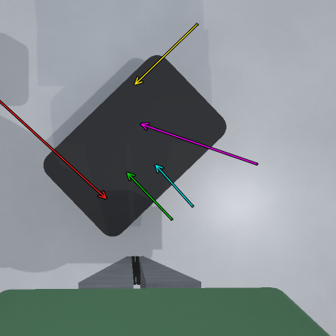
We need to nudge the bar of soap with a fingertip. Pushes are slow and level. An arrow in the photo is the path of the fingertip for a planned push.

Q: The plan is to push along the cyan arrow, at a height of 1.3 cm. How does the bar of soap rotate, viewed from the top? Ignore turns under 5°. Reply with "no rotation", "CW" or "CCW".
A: no rotation
